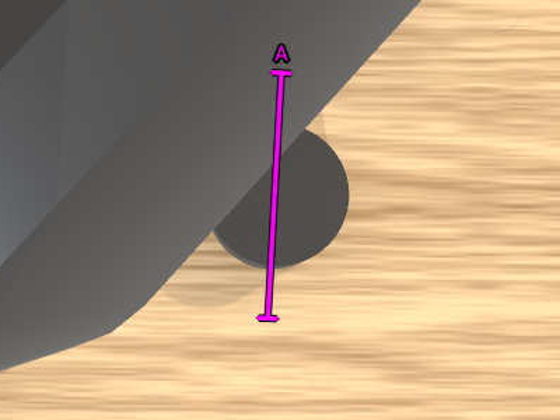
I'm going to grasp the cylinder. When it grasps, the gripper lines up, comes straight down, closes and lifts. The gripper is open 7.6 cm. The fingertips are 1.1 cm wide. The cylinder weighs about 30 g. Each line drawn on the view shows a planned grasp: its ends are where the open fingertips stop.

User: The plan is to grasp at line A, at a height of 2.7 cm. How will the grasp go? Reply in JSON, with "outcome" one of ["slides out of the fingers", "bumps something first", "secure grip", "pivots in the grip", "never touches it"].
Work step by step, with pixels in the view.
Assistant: Open fingertips: (267, 318) and (281, 72)
Way in: clear.
Between the pads: nothing. They close 0.7 cm short of it.
Answer: {"outcome": "never touches it"}
